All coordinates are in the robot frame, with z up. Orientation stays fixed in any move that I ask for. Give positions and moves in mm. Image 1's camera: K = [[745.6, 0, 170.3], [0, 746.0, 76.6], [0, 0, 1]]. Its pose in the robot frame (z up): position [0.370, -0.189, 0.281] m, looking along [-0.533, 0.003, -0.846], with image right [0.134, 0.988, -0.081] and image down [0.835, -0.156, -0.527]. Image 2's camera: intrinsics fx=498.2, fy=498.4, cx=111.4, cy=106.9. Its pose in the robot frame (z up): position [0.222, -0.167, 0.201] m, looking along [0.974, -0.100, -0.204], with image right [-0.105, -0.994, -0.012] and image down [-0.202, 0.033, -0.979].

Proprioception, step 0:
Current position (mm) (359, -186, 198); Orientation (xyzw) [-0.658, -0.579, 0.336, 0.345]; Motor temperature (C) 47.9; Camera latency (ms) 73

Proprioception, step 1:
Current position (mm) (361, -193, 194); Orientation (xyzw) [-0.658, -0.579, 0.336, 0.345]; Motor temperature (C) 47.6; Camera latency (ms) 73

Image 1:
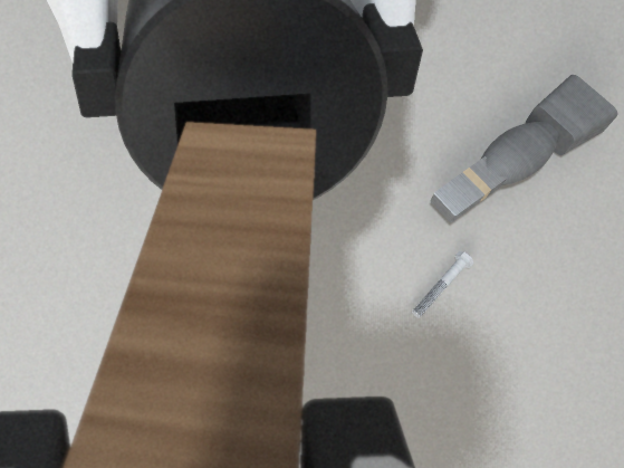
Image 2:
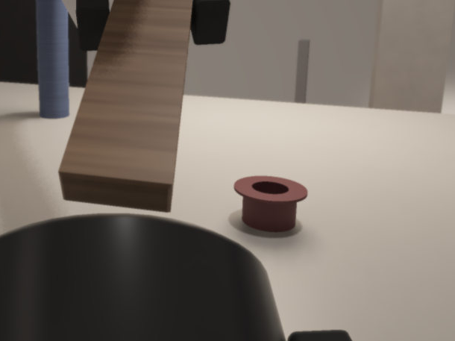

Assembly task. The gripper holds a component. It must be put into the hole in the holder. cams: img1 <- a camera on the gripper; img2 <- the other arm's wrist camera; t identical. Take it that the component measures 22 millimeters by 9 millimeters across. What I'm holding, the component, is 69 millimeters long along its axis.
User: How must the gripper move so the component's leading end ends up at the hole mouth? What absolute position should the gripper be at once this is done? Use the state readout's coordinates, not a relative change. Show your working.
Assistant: Now at (361, -193, 194)
Move by (-12, 1, -17)
x: 361 - 12 = 349
y: -193 + 1 = -192
z: 194 - 17 = 177
Answer: (349, -192, 177)
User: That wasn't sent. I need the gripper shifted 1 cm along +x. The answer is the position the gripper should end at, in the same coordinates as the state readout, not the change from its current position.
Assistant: (371, -193, 194)
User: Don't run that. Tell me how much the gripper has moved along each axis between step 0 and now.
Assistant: (2, -7, -4)
